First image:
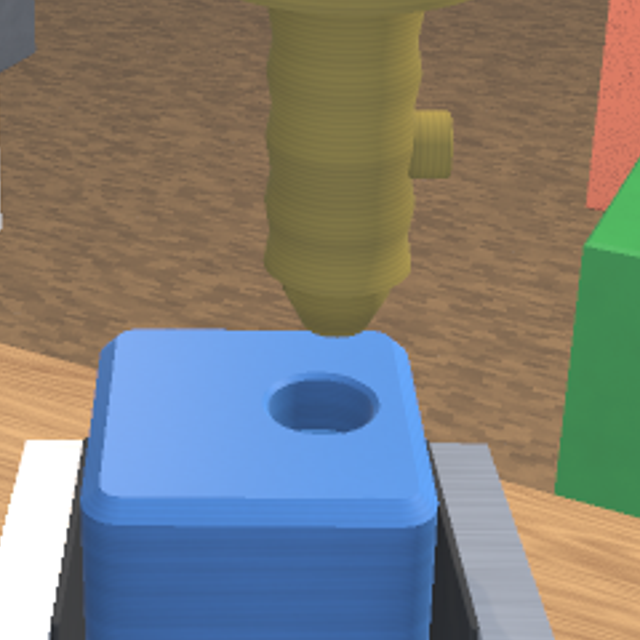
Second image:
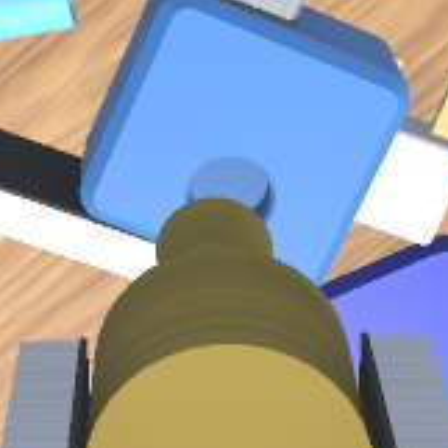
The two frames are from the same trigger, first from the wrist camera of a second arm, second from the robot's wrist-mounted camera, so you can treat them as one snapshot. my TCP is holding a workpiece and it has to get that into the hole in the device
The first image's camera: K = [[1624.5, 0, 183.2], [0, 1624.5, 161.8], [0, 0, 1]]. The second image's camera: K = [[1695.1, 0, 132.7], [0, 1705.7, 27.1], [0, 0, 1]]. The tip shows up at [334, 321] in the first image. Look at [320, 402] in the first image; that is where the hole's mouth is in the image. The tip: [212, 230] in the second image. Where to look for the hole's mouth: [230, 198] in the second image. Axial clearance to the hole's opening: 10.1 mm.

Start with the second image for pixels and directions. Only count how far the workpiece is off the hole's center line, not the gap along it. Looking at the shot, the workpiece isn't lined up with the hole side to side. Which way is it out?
Left
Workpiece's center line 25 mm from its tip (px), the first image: [343, 66]
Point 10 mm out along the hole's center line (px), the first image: [323, 310]
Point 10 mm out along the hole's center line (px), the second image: [234, 230]
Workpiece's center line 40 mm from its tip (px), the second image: [223, 397]
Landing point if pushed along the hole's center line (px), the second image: [210, 197]
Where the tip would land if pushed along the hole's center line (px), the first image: [331, 415]
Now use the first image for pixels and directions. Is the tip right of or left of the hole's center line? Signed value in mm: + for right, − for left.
1
